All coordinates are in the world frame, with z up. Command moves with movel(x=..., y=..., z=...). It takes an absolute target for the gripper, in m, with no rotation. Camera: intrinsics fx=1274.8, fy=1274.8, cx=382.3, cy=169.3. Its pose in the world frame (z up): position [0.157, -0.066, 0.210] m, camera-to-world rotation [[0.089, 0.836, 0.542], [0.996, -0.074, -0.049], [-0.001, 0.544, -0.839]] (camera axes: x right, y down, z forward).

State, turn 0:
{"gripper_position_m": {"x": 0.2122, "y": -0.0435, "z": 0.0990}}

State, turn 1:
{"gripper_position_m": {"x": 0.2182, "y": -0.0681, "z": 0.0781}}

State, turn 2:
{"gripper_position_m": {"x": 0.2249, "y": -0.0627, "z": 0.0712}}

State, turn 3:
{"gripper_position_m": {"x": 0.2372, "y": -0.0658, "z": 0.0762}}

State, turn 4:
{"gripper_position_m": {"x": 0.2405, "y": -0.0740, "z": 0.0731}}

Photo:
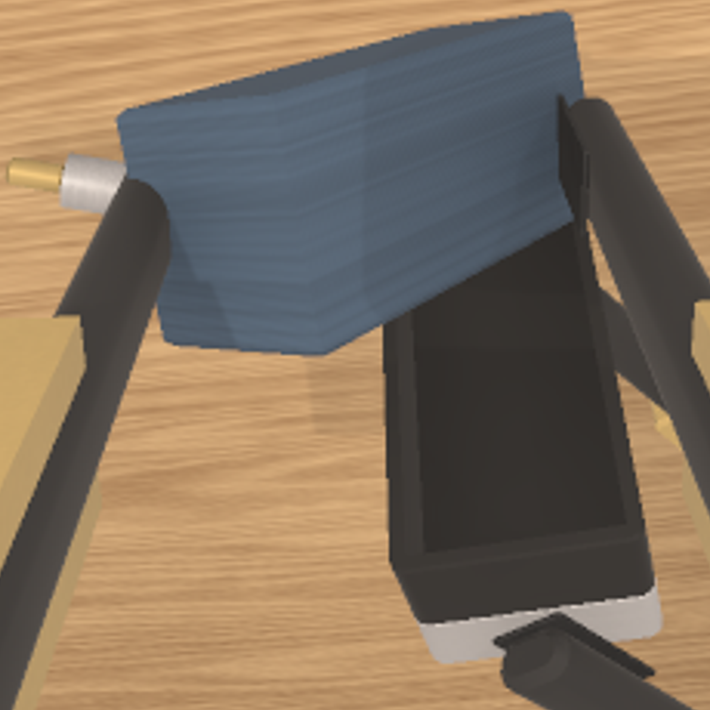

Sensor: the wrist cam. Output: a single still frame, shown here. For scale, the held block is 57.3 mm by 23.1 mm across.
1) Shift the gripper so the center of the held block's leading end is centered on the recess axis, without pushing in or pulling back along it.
movel(x=0.2389, y=-0.0663, z=0.0706)
